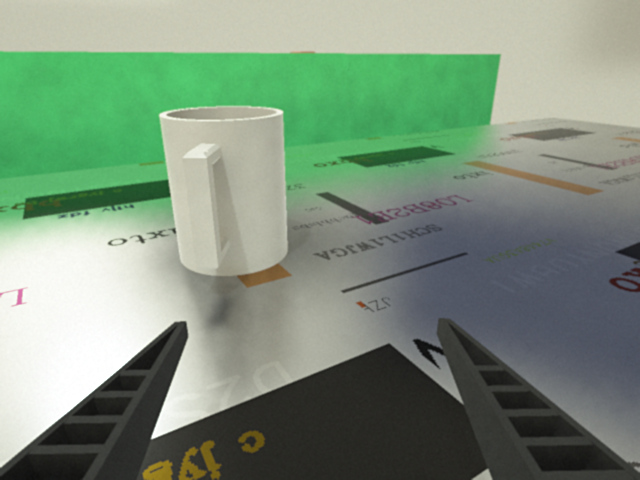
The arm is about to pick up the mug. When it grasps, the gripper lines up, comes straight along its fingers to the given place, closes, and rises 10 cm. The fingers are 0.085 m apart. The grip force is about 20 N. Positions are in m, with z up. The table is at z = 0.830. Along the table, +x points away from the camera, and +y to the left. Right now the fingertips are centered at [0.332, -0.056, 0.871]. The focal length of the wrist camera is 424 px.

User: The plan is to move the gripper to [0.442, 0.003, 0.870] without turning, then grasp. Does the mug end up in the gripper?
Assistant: Yes

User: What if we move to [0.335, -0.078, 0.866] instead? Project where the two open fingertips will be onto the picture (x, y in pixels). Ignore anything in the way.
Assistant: [256, 336] and [496, 333]

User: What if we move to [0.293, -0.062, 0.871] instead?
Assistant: [167, 419] and [499, 413]

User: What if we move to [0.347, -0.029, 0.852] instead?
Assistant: [135, 347] and [354, 344]
